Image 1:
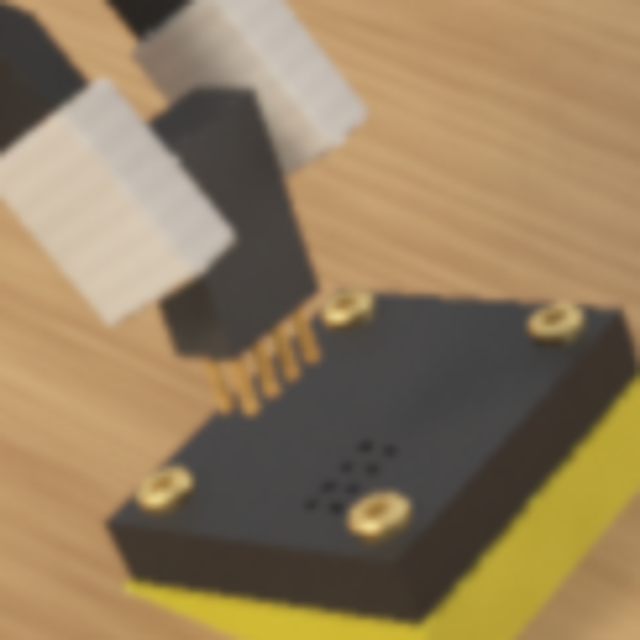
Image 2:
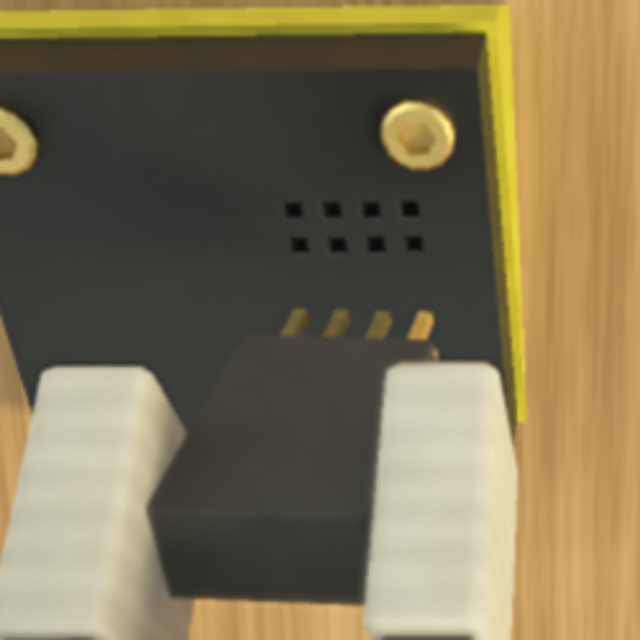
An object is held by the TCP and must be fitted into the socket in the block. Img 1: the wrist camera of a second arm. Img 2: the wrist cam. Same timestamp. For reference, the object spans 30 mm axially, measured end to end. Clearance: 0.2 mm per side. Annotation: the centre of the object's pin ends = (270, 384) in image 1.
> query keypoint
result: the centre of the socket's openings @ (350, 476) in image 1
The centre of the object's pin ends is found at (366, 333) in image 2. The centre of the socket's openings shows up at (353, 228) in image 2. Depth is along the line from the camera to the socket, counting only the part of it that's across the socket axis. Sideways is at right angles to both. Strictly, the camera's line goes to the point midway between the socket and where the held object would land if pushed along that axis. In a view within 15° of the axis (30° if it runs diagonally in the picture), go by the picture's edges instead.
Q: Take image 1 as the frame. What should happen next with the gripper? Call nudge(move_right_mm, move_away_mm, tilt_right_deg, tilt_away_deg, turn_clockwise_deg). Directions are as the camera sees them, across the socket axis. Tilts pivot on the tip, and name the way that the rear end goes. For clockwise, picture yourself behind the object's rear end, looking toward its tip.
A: nudge(4.1, -0.1, -3, -3, 0)
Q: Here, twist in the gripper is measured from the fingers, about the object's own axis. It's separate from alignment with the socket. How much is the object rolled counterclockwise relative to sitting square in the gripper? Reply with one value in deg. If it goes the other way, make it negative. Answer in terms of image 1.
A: 0
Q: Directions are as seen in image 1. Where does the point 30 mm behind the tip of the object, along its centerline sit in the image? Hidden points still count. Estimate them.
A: (179, 120)
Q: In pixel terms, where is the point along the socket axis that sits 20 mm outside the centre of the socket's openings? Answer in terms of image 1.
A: (287, 320)
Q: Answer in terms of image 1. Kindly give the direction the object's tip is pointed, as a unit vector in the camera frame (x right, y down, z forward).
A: [0.22, 0.81, 0.54]
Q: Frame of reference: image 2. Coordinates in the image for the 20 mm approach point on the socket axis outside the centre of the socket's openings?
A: (312, 342)
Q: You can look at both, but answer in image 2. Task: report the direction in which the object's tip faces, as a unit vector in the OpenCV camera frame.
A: [0.08, -0.60, 0.80]
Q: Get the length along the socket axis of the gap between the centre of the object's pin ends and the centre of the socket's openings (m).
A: 0.0138 m
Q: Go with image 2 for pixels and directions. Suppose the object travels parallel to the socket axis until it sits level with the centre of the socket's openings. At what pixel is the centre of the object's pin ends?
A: (389, 256)
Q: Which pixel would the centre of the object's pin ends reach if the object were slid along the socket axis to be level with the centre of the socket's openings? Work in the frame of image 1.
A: (315, 490)
